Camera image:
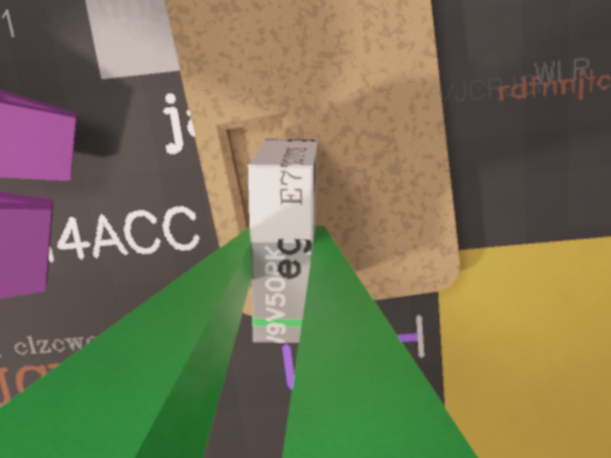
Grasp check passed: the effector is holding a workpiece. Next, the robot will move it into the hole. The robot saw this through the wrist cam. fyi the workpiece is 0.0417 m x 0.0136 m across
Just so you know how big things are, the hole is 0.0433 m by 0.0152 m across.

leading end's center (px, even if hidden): (292, 214)
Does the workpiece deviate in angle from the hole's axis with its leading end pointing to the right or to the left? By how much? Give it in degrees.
0°
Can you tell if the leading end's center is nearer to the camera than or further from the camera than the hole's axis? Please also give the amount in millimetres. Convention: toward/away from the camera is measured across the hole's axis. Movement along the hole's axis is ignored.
further, 0.6 mm
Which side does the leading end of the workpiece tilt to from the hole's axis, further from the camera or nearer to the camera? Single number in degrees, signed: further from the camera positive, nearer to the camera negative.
0
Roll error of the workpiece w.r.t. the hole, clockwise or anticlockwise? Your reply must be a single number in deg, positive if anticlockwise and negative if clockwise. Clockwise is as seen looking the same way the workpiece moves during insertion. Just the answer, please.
-10
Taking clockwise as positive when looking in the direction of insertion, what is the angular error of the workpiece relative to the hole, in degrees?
10°
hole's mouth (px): (268, 204)
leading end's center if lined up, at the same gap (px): (268, 204)
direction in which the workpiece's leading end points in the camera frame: [0.04, -0.28, 0.96]
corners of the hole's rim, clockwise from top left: (224, 130), (281, 121), (309, 273), (256, 281)
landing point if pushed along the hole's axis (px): (292, 214)
